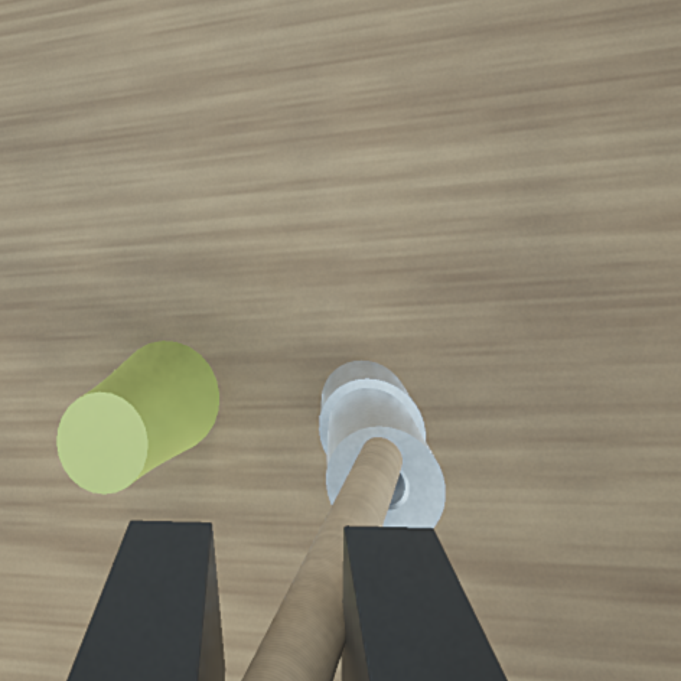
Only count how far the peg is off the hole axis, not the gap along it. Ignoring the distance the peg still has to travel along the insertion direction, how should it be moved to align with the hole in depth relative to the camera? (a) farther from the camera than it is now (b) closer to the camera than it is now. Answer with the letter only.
a
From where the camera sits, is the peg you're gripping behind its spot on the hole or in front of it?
In front
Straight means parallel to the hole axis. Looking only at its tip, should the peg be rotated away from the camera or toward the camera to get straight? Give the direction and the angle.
Away from the camera, 3°
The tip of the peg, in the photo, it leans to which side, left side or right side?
right
